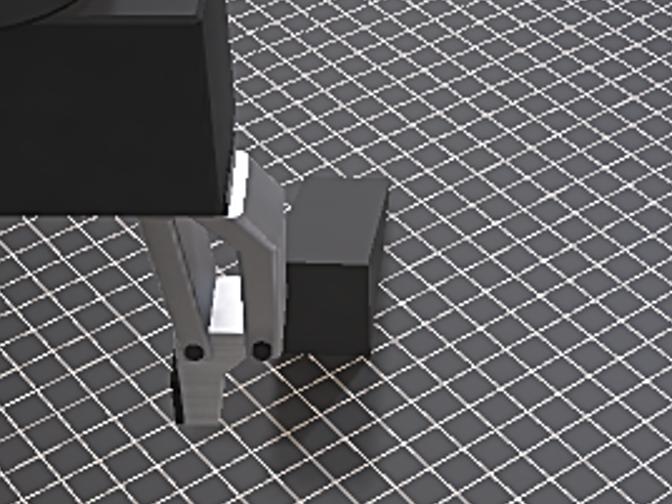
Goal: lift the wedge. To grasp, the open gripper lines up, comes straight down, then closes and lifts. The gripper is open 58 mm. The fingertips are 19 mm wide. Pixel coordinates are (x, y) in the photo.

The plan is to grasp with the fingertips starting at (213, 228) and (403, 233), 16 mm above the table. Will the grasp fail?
No.
